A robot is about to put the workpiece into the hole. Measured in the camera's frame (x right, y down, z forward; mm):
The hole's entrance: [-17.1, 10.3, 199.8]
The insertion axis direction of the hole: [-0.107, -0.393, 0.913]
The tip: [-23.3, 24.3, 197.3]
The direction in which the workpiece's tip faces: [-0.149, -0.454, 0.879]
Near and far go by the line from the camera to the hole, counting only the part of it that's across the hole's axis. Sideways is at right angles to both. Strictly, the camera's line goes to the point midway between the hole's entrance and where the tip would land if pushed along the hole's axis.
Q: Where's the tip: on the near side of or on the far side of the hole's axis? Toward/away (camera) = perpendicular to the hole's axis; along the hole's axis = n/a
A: far side
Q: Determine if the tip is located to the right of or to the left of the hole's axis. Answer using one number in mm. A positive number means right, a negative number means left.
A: -6.8
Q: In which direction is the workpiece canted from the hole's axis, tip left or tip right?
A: left
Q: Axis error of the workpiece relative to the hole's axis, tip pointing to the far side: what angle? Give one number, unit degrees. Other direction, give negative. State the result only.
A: -4
